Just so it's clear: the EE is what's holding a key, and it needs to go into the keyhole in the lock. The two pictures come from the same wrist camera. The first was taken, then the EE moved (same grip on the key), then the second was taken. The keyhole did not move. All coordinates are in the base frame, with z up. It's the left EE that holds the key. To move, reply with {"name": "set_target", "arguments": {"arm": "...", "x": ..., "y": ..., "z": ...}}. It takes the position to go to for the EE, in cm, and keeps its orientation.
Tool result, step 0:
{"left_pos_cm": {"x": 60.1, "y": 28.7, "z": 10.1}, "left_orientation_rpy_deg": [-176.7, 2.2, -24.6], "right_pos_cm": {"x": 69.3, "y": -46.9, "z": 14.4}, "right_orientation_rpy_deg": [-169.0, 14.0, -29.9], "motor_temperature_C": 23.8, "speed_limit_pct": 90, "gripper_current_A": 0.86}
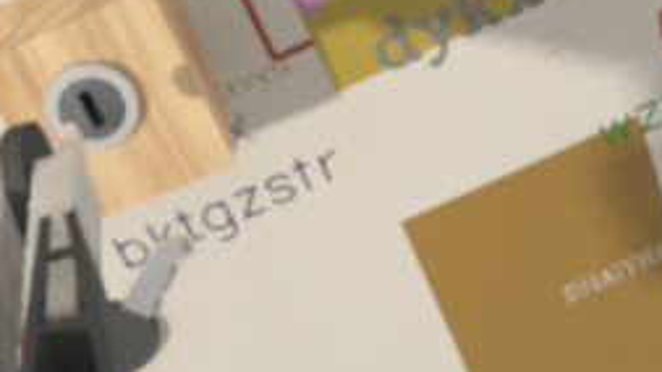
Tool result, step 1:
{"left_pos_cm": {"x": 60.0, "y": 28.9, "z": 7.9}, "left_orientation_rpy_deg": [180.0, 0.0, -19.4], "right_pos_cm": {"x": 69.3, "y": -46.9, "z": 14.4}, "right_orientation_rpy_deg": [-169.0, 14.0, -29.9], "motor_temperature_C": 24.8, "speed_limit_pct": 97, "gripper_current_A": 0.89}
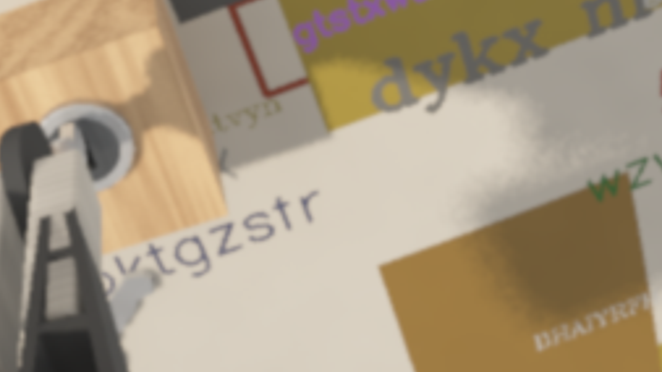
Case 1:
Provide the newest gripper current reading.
0.89 A
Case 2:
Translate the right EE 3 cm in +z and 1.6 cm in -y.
{"name": "set_target", "arguments": {"arm": "right", "x": 69.3, "y": -48.5, "z": 17.4}}
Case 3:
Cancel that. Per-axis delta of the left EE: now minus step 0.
{"x": -0.1, "y": 0.2, "z": -2.2}
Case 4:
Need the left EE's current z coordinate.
7.9 cm
